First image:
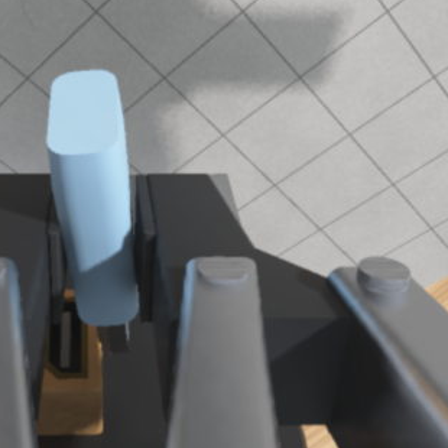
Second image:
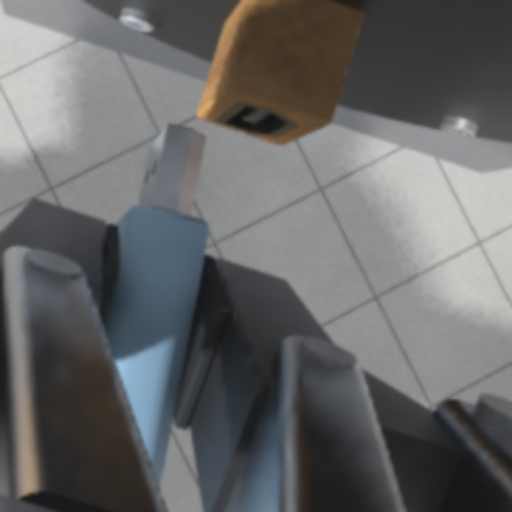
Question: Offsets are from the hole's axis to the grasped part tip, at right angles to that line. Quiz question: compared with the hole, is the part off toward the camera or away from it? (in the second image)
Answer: Toward it
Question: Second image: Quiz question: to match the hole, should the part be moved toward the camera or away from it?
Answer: Away from it
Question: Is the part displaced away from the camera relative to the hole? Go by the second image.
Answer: No
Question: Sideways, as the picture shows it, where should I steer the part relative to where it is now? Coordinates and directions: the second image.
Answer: Further right
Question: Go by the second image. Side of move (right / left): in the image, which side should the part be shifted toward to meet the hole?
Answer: Right
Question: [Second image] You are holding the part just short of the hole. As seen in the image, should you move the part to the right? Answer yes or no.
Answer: Yes
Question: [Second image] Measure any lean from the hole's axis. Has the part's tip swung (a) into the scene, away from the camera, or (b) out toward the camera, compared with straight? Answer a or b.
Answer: a
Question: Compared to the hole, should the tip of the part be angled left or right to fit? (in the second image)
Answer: Right.
